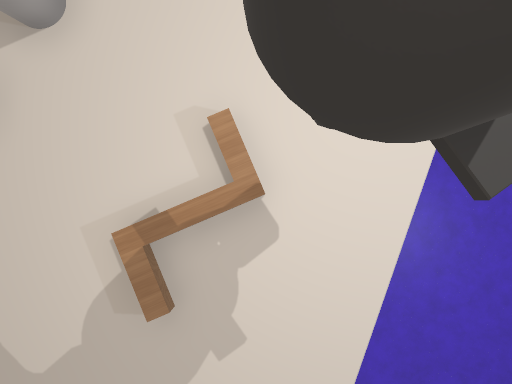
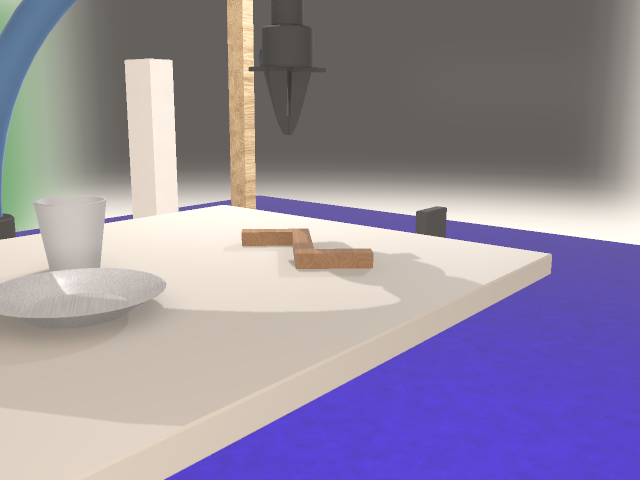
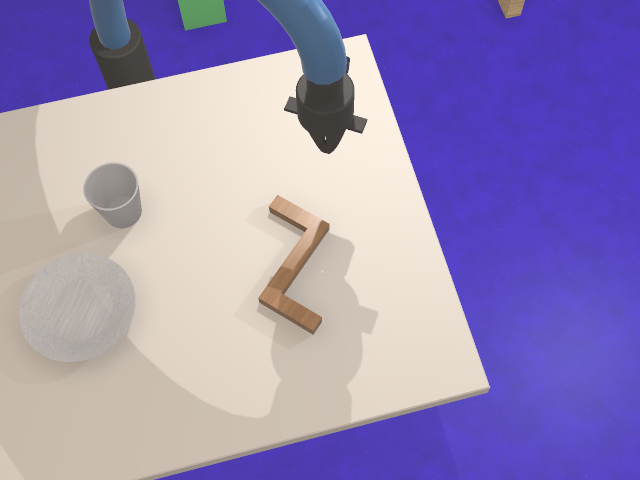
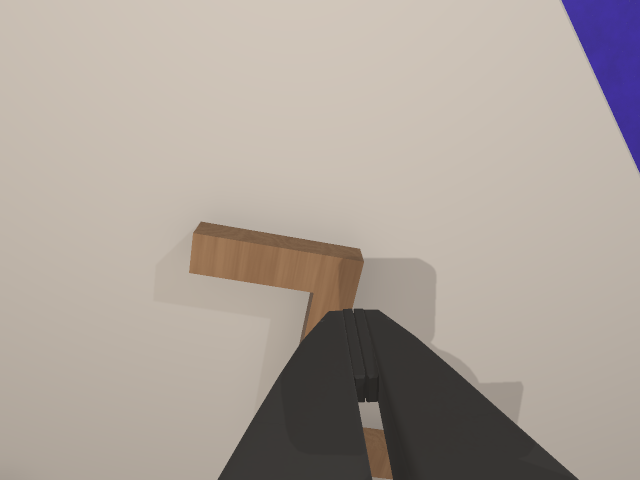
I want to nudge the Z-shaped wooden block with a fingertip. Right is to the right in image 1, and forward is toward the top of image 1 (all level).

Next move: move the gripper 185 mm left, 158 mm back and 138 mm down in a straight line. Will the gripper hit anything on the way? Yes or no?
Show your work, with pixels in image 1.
Path of the gripper's tip: [315, 113] to [107, 308]
Height above the table: 154 mm to 16 mm
Nothing is in the way.
Answer: No
